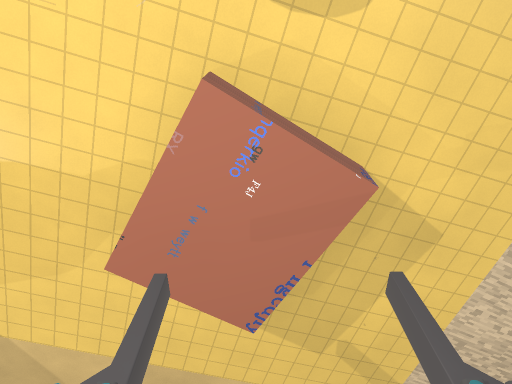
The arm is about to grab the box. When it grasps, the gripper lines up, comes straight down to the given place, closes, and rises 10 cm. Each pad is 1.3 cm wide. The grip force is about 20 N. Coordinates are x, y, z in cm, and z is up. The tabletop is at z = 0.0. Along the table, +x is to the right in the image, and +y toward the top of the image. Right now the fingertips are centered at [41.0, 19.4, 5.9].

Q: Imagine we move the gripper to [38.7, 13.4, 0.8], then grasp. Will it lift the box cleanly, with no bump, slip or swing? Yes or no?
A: No
